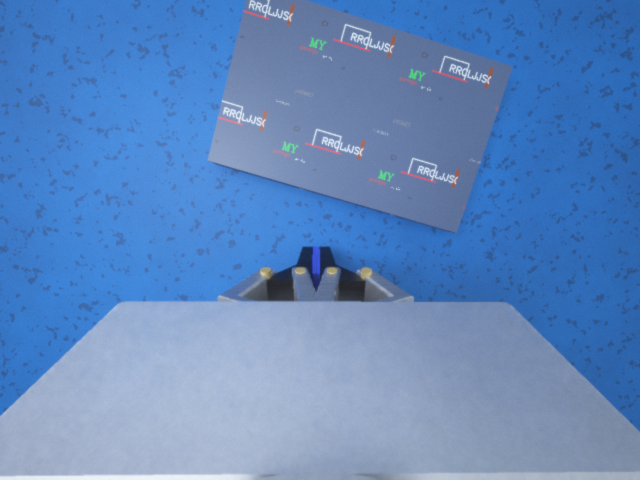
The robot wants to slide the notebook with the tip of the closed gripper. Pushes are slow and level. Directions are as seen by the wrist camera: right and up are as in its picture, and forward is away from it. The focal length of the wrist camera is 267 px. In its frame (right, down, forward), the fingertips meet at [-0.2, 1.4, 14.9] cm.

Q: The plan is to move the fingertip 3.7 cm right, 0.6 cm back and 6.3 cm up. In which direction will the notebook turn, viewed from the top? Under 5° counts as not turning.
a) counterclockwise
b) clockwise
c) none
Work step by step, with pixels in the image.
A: The push goes from [316, 265] to [386, 147].
In the image, it goes mostly up.
The center of mass is at [356, 117].
The push's line passes right of the center of mass.
Pushing up, right of the center of mass, turns it counterclockwise.
Answer: a
